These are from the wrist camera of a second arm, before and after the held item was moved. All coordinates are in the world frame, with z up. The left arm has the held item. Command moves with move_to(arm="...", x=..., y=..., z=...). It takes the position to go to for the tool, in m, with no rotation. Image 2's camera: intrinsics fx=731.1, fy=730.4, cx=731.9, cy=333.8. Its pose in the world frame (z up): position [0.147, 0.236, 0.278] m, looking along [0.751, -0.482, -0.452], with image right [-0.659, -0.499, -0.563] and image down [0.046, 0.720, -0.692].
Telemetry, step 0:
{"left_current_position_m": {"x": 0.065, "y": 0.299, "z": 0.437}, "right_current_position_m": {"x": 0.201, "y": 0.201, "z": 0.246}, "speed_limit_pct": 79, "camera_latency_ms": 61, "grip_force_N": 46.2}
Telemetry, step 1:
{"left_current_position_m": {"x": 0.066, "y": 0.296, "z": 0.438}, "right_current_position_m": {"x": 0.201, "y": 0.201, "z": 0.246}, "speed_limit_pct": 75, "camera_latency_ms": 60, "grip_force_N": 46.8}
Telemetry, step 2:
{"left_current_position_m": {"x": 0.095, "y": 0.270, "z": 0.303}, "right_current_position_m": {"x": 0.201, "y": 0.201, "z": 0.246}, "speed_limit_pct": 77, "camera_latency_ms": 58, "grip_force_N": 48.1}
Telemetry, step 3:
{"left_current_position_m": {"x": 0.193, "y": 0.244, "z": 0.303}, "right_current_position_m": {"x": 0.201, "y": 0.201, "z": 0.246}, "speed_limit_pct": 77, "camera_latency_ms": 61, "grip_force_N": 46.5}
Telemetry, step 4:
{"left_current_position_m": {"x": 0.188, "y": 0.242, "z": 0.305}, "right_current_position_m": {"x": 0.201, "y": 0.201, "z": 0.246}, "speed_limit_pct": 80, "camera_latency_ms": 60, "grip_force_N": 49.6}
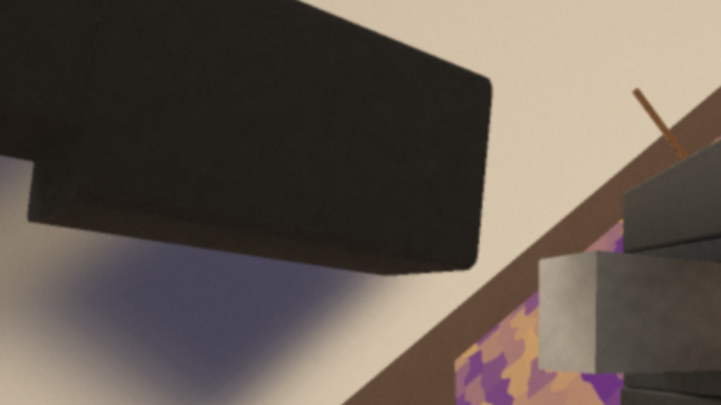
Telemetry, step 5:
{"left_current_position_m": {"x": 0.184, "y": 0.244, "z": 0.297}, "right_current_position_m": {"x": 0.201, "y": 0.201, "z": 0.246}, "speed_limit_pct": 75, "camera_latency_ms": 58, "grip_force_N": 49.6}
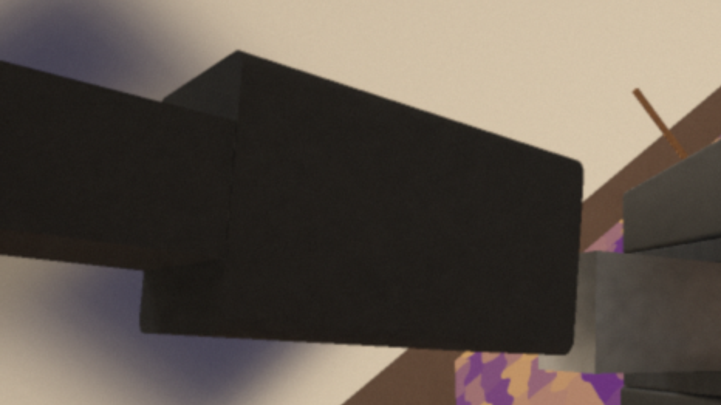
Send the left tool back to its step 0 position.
move_to(arm="left", x=0.065, y=0.299, z=0.437)
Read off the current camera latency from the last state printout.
58 ms
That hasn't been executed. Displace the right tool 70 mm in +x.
move_to(arm="right", x=0.271, y=0.201, z=0.246)
